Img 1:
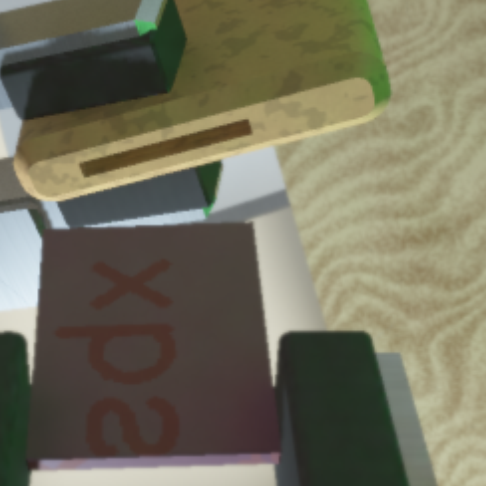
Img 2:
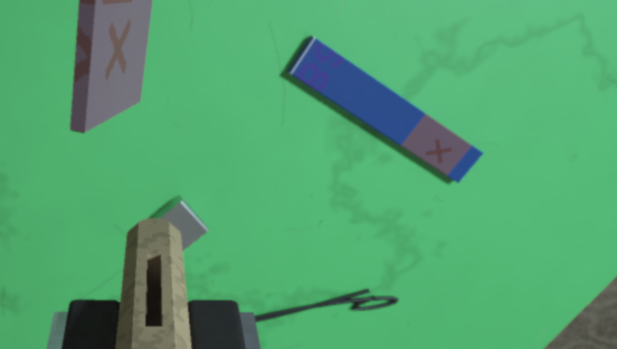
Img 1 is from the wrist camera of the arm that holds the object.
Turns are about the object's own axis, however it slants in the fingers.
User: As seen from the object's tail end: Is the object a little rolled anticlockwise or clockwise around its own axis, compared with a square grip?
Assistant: anticlockwise
